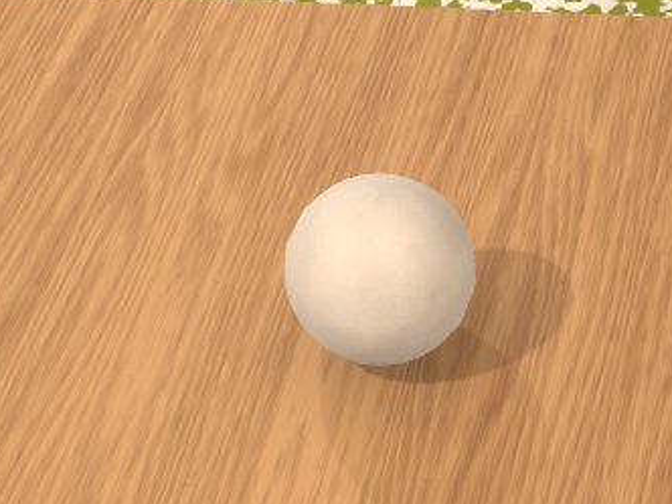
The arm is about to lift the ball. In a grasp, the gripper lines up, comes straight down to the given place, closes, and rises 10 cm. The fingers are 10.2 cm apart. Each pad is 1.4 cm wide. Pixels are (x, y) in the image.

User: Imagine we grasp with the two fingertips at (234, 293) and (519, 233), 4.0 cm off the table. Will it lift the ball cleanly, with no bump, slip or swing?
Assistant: Yes.
